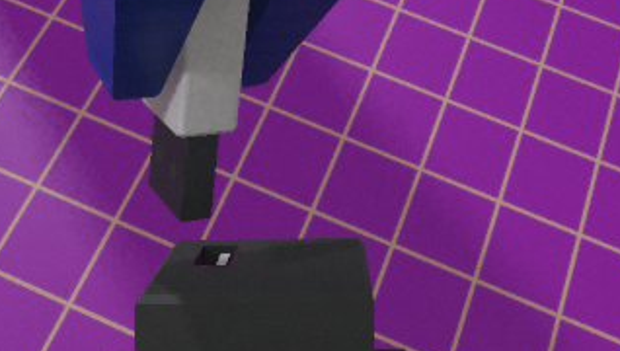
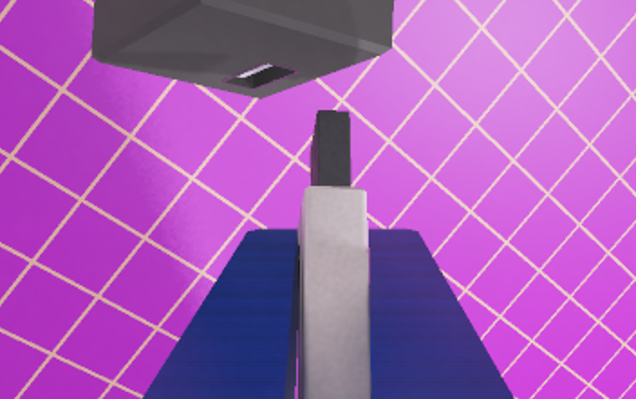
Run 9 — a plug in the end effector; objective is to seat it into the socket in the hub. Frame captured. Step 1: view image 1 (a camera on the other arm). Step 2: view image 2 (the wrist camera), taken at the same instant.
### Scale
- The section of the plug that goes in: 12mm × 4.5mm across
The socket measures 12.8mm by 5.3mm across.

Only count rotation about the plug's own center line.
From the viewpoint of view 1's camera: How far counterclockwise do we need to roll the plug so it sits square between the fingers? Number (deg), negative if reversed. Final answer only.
7
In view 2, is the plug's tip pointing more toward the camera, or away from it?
away
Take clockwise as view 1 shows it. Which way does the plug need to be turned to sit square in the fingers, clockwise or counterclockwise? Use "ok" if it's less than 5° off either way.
counterclockwise
